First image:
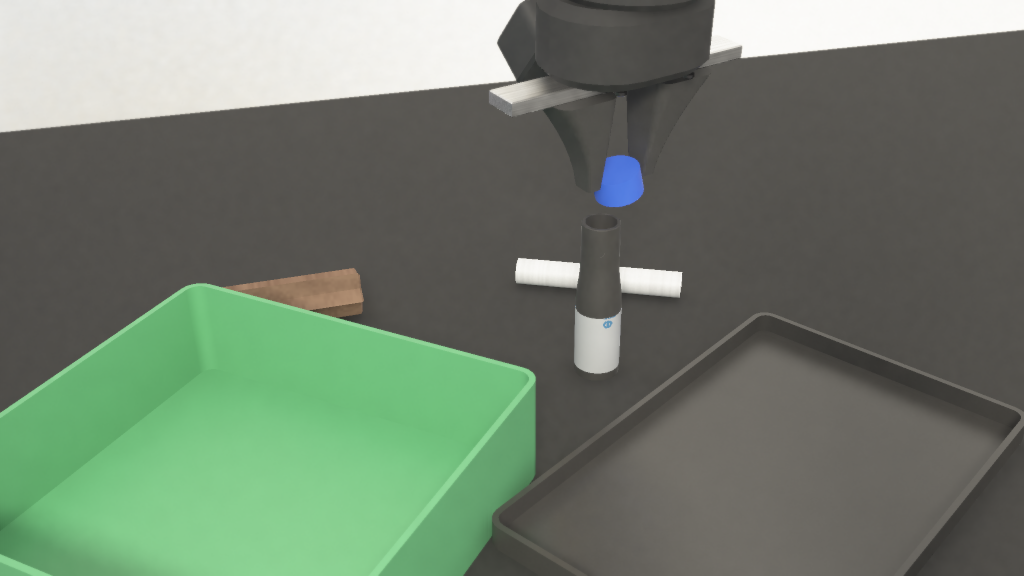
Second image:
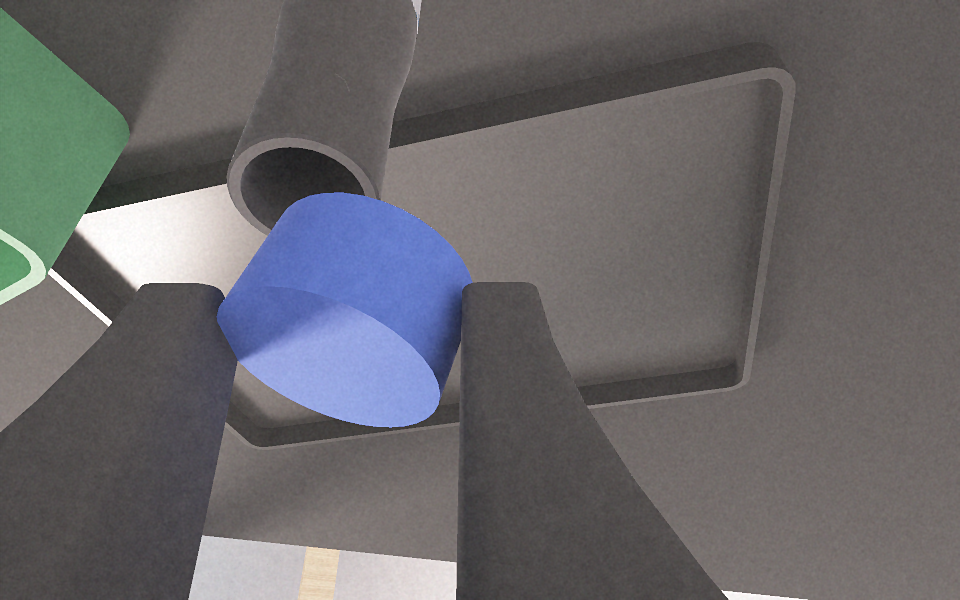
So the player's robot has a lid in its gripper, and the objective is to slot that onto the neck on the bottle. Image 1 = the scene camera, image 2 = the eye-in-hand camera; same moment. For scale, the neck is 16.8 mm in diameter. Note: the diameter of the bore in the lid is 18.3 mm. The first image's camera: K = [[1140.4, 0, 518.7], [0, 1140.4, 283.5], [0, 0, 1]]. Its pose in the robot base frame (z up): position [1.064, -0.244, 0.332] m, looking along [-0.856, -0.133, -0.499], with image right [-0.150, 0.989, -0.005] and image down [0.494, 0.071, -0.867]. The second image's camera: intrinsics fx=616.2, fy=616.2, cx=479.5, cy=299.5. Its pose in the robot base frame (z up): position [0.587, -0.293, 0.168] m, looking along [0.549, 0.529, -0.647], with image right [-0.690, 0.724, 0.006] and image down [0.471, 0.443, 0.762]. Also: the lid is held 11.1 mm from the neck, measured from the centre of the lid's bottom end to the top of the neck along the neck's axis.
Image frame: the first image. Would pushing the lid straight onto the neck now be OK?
Not yet. Tilt the lid's rear end 11° right and 11° away from the camera, pivoting on its leading end. Shift the lid 7.1 mm left and 5.7 mm towards the camera. Then slide it straight on.
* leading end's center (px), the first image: (619, 192)
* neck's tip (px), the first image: (601, 221)
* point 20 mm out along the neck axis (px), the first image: (602, 178)
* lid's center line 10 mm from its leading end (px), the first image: (615, 173)
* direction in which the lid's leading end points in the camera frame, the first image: [0.21, 0.75, 0.62]
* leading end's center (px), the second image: (375, 272)
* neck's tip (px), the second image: (304, 198)
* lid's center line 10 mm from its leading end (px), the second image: (335, 351)
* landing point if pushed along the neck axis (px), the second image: (385, 199)
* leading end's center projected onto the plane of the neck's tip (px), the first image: (618, 216)
